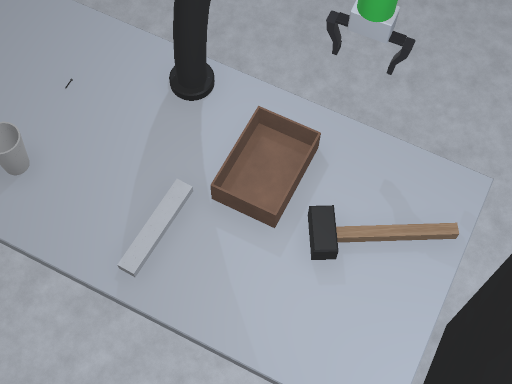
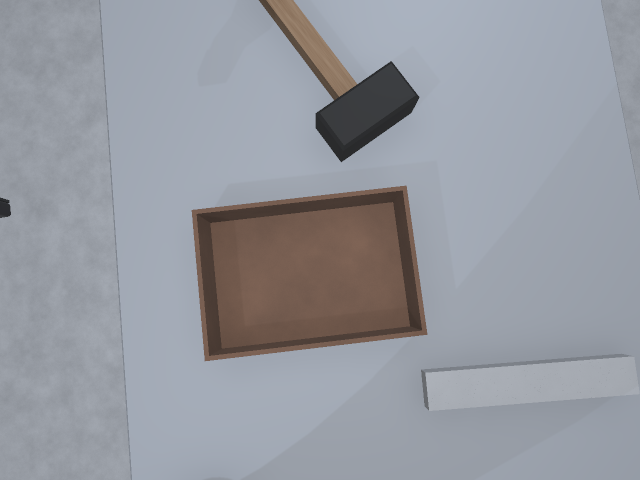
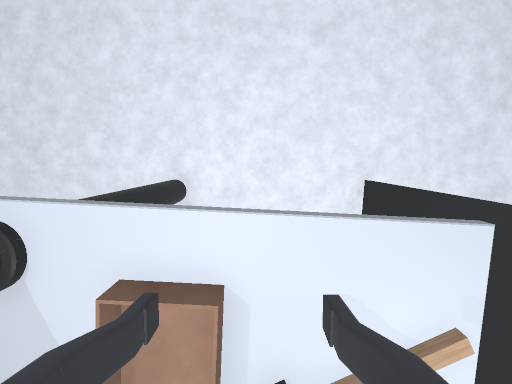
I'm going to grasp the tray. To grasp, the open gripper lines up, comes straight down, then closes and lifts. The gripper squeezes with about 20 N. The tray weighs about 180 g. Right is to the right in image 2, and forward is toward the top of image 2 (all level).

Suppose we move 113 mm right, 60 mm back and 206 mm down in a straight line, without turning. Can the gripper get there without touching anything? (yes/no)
no
